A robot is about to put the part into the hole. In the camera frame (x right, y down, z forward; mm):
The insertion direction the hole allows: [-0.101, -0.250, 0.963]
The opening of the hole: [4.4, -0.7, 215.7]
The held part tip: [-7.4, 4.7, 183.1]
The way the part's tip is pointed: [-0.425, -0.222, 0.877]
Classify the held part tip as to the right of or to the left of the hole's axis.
Left
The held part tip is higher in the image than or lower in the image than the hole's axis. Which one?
Higher
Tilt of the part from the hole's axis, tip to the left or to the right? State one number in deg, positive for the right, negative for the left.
-19
